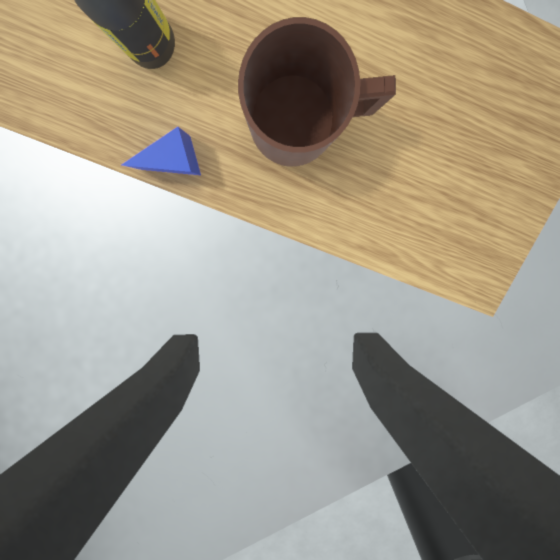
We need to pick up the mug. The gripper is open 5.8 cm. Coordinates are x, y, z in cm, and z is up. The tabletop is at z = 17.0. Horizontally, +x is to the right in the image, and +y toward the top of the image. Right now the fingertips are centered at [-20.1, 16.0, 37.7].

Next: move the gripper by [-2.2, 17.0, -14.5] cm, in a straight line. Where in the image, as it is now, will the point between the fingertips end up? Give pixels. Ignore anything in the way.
[243, 30]

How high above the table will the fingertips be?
6.2 cm

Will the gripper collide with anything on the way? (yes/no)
yes
